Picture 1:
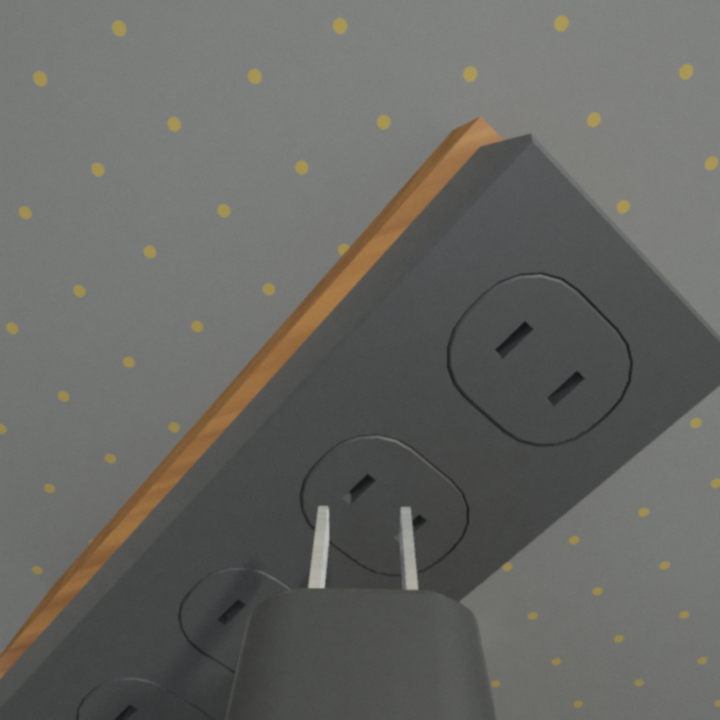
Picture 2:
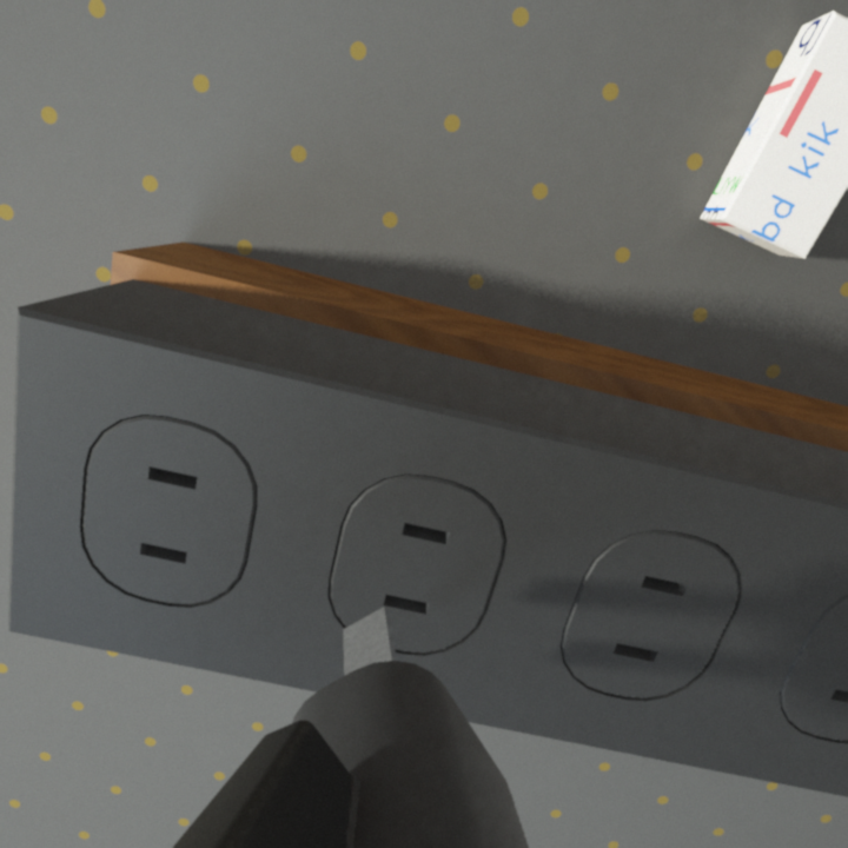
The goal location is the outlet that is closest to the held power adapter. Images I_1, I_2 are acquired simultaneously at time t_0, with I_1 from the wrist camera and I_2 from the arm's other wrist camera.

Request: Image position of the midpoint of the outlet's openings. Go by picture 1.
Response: [385, 509]
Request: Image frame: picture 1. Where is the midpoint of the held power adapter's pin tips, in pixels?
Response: [364, 519]
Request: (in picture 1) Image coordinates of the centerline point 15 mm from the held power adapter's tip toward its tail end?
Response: [363, 602]
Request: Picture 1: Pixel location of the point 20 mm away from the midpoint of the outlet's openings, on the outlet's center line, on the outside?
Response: [391, 591]
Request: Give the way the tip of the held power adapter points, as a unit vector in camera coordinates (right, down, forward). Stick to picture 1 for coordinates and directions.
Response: [0.02, -0.47, 0.88]
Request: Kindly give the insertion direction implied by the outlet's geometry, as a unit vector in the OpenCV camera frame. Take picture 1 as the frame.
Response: [0.00, -0.33, 0.95]
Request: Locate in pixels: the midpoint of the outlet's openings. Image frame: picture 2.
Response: [415, 569]
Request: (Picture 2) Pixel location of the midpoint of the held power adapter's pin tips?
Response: [389, 654]
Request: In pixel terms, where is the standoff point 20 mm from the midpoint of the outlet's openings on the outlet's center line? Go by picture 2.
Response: [412, 660]
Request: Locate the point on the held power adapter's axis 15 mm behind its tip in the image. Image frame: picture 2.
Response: [400, 736]
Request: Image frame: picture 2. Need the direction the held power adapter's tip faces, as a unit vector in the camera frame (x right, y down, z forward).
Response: [-0.14, -0.27, 0.95]
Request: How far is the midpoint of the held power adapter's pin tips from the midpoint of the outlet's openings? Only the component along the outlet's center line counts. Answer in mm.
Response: 11.4 mm
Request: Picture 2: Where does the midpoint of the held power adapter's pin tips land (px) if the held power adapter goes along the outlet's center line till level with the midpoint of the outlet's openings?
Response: [393, 604]
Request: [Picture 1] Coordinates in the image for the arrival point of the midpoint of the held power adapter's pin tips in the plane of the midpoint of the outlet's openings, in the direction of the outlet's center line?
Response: [363, 480]
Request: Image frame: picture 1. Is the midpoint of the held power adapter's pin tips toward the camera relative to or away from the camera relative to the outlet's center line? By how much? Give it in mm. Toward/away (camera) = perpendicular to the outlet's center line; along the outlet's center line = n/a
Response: 6.2 mm toward
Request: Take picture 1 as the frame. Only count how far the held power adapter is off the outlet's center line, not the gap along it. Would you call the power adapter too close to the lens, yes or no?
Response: Yes
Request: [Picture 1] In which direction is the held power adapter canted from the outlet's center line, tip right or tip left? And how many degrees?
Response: 1 degree right
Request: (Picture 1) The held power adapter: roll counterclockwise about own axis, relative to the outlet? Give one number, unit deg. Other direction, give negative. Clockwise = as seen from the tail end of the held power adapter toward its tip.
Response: 42
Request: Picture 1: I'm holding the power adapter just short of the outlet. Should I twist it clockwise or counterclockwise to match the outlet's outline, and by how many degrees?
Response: Clockwise, 42 degrees.
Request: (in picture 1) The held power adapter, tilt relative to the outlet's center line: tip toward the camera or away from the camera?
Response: toward
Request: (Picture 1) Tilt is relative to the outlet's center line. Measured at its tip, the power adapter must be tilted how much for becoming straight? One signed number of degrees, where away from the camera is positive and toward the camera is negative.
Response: +9°
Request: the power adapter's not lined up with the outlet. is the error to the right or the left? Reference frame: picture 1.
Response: to the left
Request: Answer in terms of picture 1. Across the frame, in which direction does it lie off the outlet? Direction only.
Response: left
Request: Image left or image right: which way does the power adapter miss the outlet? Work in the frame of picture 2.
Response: Image left
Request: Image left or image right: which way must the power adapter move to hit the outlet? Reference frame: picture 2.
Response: Image right
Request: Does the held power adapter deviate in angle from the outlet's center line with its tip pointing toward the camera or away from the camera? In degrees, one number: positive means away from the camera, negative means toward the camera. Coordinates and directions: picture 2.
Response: 4
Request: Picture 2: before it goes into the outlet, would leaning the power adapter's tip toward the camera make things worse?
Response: no
